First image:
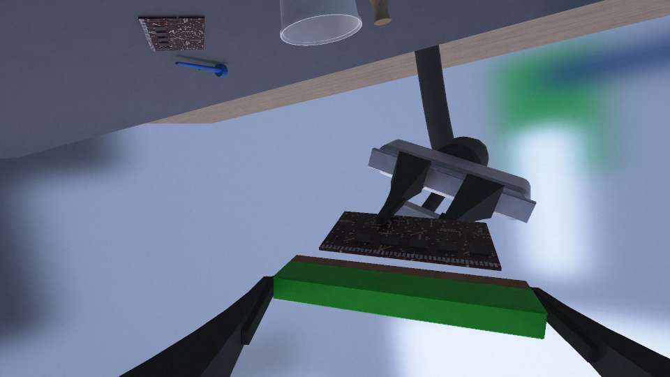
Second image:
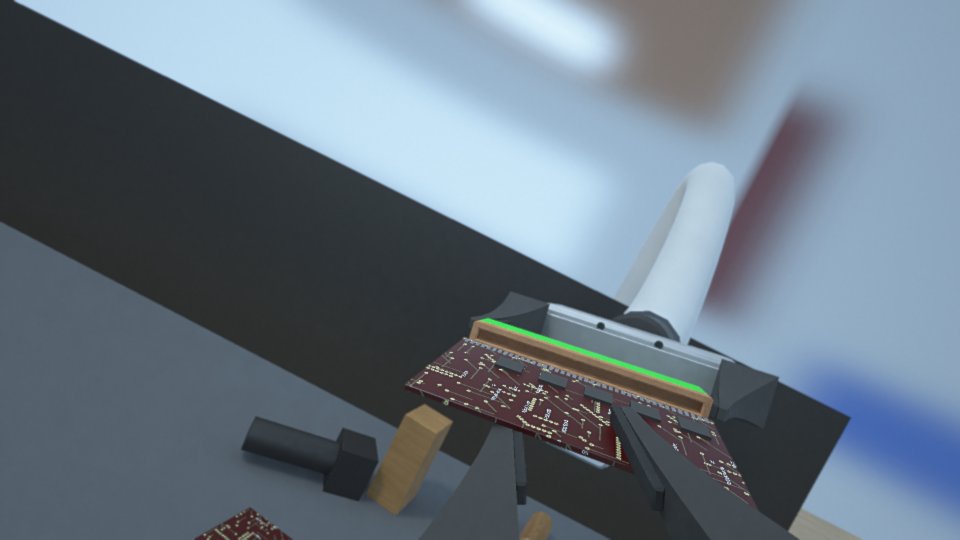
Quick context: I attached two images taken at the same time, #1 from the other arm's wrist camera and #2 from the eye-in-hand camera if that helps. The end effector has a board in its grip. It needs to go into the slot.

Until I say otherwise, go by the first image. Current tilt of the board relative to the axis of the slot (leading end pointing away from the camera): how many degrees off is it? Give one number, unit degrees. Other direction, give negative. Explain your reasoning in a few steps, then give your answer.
Leading end at (403, 258)
50 mm back along its center line: (411, 219)
If it were straight, that would be at (409, 230)
The difference has a component of 11.4 px nearer to the camera
At about 1.61 px/mm, that's 11.4 / 1.61 = 7.1 mm
Its rear end leans asin(7.1 / 50) = 8° that way, so its leading end points further from the camera
=> 8
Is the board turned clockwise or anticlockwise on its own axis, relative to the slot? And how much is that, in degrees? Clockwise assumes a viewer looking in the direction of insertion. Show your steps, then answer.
Across its leading end, its midline runs from (322, 249) to (496, 269)
Matched to the slot, that would run from (322, 249) to (496, 269)
So it's rolled about 0°
=> 0°
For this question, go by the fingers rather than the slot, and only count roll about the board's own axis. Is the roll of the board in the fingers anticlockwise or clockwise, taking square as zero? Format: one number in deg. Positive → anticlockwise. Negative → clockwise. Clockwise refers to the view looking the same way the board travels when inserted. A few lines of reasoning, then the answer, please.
Across its leading end, its midline runs from (322, 249) to (496, 269)
Square in the fingers, that would run from (324, 231) to (491, 288)
So it's rolled about 14° clockwise
=> -14
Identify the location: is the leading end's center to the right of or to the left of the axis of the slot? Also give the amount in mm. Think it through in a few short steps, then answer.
Leading end at (403, 258), slot at (401, 277)
Gap along the axis ≈ 22.2 mm
Pushed straight in, it lands at (400, 277)
Its miss has a component of 1.1 px to the left
Scale that way ≈ 2.54 px/mm
Offset = 1.1 / 2.54 = 0.4 mm
=> Left, 0.4 mm
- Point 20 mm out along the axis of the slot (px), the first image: (404, 260)
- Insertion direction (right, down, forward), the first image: [-0.26, 0.15, -0.95]
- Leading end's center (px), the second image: (580, 378)
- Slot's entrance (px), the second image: (583, 369)
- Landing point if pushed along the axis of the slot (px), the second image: (582, 369)
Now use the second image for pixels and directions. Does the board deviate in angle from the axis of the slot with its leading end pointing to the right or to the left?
Right
